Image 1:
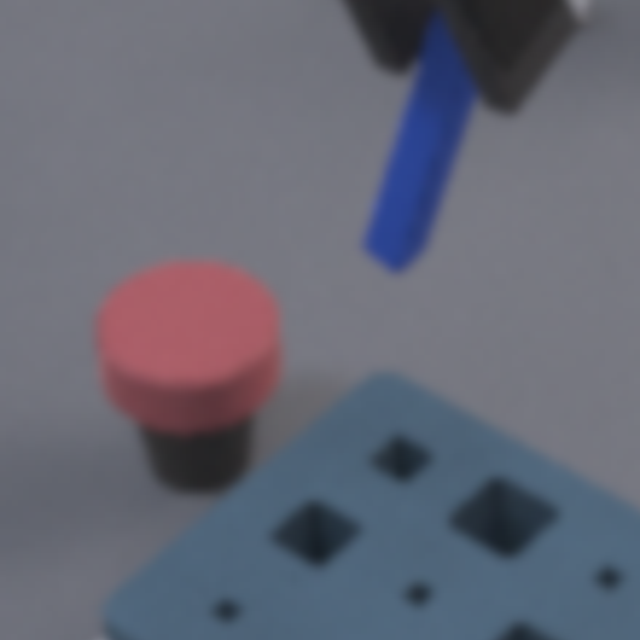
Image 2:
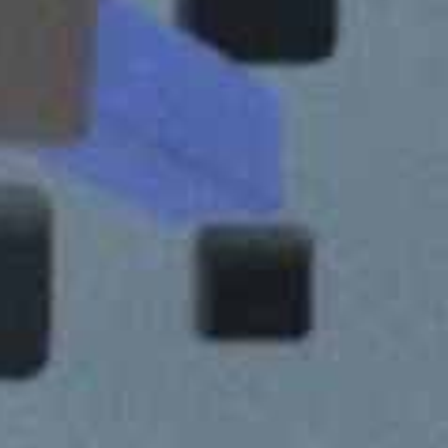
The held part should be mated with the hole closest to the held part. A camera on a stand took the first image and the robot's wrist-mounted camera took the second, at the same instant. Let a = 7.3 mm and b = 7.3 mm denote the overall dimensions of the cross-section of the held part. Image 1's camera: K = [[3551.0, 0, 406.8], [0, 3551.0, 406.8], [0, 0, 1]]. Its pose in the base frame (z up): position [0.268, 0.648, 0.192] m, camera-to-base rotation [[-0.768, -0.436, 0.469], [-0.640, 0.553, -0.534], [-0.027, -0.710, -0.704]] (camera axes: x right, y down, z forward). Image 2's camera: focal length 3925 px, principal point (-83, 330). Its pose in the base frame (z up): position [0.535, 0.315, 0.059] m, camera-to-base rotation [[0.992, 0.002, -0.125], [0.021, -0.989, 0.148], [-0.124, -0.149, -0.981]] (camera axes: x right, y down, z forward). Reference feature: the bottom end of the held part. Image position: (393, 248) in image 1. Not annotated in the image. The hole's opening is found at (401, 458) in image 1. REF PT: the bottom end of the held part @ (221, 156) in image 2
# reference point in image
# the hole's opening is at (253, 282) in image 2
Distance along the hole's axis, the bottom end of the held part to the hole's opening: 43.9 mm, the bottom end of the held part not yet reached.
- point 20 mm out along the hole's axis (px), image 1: (397, 365)
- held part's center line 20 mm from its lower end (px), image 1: (420, 165)
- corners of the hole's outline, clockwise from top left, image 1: (365, 461), (398, 432), (437, 455), (404, 484)
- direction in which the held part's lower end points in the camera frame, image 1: [-0.20, 0.56, 0.80]
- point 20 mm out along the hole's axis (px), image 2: (240, 229)
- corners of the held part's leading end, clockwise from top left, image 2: (159, 97), (282, 86), (284, 216), (160, 225)
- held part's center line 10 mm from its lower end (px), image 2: (160, 123)
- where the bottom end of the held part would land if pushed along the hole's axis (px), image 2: (252, 283)
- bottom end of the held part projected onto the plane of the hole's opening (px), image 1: (401, 458)
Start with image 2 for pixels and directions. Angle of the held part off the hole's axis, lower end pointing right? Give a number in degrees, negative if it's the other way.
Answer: 16.5
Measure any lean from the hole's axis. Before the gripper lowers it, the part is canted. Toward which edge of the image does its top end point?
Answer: Left
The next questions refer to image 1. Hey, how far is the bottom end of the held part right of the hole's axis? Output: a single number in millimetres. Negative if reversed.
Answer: 0.1
